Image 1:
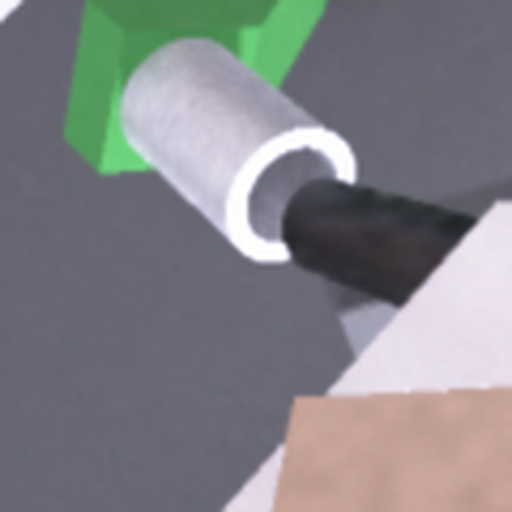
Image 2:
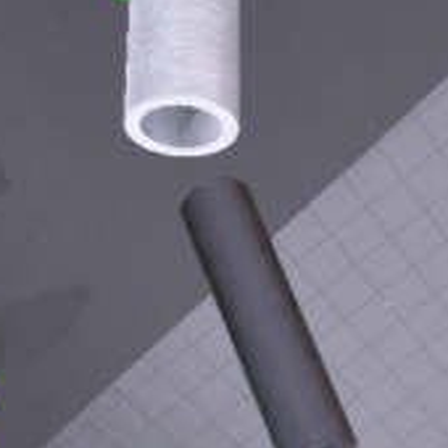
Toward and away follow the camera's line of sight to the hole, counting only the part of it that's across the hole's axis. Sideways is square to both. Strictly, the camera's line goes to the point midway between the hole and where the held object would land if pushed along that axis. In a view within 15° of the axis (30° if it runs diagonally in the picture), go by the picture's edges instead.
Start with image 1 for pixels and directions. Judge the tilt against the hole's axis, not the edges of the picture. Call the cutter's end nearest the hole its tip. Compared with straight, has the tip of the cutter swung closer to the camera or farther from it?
farther
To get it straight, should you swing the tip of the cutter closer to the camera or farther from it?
closer
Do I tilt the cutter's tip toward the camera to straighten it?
Yes.
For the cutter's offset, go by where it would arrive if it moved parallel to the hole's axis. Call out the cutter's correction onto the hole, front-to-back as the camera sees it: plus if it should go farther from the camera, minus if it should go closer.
+5 mm
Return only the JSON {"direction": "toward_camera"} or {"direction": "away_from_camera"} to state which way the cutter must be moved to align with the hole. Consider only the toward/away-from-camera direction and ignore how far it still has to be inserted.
{"direction": "away_from_camera"}
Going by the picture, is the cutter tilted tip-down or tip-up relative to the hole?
tip-down
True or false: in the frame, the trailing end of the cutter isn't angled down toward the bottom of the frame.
True
